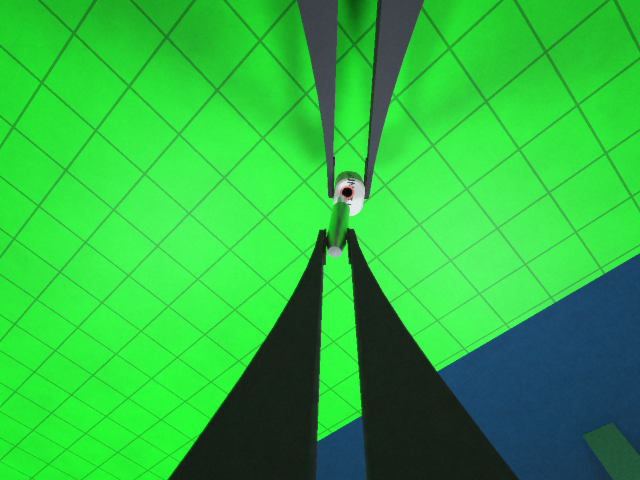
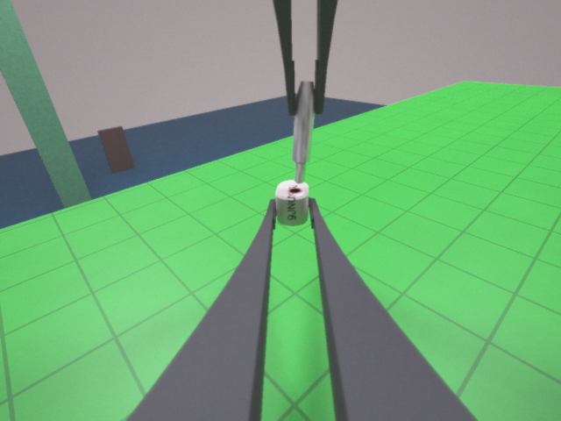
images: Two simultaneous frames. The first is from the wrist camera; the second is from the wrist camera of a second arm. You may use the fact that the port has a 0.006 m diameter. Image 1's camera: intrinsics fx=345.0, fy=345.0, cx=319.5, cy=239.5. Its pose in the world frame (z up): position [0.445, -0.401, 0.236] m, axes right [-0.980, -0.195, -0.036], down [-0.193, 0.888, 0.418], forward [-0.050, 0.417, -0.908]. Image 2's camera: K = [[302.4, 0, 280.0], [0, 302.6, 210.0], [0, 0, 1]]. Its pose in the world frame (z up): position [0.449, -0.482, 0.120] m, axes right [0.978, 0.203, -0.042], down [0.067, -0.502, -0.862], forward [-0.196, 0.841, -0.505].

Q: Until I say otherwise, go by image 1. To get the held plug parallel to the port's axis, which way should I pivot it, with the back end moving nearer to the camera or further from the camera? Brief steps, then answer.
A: If it were straight, the held plug would be seen about 19° from end-on
It's seen about 29° from end-on
Its back end leans 29 - 19 = 10° further from the camera, so its tip points nearer to the camera
Answer: Nearer
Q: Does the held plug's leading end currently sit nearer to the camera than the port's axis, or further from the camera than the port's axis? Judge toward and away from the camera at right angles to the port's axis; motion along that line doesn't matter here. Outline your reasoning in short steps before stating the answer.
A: Image 1: tip at [342, 199], port at [347, 192]
Image 2: tip at [299, 182], port at [294, 190]
Let g be the gap along the axis, d the offset away from image 1's camera, and s the offset to the right in image 1
s ≈ -2.7 mm
In image 1 it looks 3.4 mm out along the axis: 0.31 g + 0.95 d + 0.02 s = 3.4
In image 2 it looks 4.0 mm out along the axis: 0.9 g + 0.43 d - 0.06 s = 4.0
Solving: g = 3.0 mm, d = 2.7 mm
Answer: Further
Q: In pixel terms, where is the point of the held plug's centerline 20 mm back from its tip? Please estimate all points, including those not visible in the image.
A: [339, 218]
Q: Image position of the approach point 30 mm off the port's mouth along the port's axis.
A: [349, 212]
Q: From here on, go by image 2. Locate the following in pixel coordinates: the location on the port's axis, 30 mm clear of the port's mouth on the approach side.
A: [293, 131]
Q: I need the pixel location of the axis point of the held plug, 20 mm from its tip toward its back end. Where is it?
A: [302, 142]
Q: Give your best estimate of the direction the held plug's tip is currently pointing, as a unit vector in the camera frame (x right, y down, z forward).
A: [-0.05, 0.94, 0.33]
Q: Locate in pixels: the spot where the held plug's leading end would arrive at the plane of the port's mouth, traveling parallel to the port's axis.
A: [299, 188]
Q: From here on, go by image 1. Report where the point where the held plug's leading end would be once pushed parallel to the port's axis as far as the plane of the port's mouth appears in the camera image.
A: [342, 197]
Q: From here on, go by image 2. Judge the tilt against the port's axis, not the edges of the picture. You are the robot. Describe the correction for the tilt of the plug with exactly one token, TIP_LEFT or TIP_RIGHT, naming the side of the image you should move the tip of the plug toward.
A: TIP_RIGHT
